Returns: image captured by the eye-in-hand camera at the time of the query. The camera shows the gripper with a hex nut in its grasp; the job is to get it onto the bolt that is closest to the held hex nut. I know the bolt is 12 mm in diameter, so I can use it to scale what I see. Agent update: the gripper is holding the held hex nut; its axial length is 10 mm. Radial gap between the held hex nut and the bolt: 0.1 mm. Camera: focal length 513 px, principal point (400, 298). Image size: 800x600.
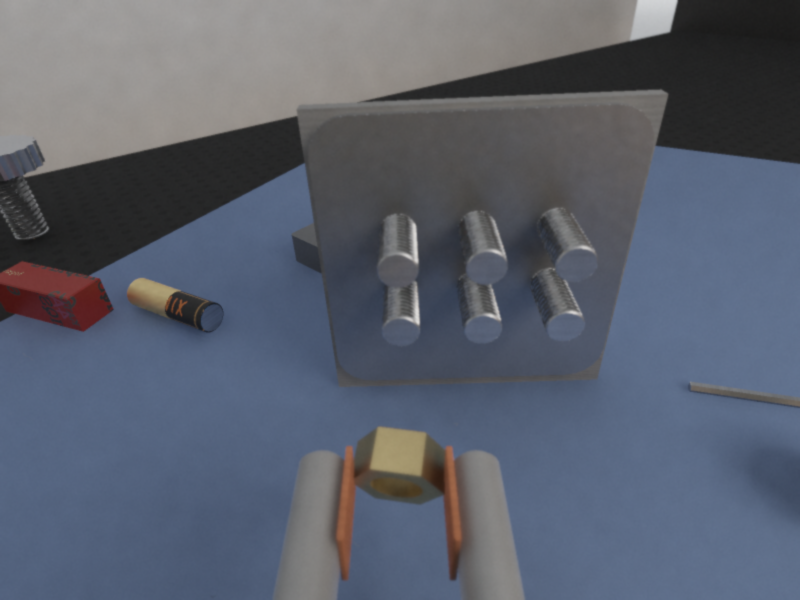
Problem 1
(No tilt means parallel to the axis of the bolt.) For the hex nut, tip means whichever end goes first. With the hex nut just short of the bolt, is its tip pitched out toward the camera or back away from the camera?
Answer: Out toward the camera
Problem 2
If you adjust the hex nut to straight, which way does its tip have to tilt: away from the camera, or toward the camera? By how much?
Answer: Away from the camera, 16 degrees
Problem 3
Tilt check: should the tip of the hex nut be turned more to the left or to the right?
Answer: left
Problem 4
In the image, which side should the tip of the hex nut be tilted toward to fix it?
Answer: Left
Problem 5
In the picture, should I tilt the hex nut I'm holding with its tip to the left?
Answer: Yes
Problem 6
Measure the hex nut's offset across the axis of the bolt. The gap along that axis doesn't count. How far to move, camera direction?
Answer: 3 mm toward the camera.
